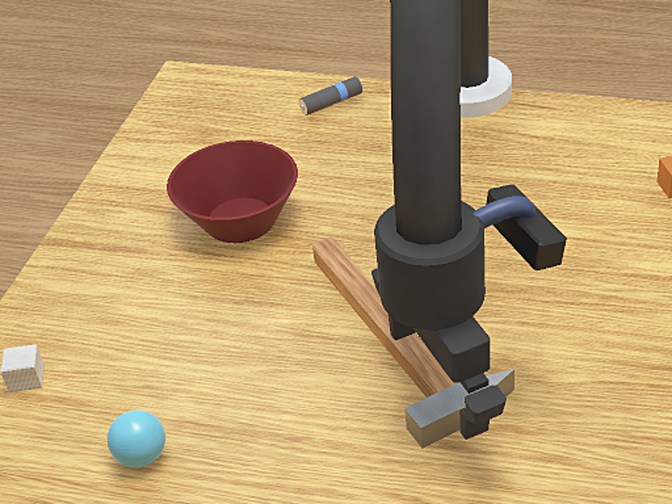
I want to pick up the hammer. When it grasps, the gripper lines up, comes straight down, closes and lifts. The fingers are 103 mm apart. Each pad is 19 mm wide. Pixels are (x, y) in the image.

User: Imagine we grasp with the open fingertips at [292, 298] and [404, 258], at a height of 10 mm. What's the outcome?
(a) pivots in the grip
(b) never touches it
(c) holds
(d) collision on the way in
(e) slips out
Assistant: a
